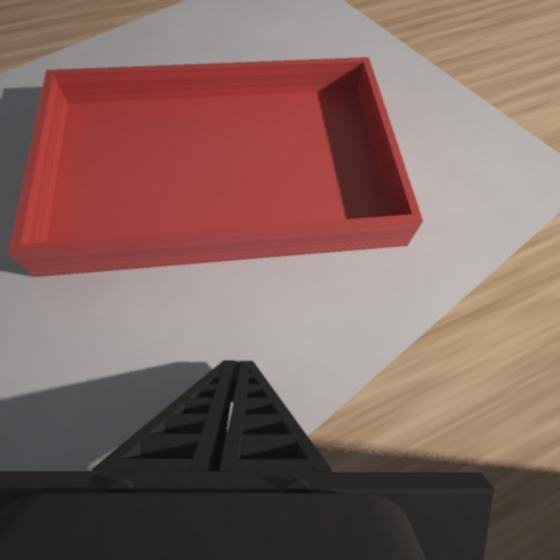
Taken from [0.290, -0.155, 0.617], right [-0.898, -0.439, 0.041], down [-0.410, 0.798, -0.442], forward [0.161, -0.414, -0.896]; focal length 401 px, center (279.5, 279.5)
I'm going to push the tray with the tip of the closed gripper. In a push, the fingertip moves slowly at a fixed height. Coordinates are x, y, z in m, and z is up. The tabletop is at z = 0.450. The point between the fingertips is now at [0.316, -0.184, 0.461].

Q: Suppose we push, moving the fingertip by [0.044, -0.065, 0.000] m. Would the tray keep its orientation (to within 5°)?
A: Yes
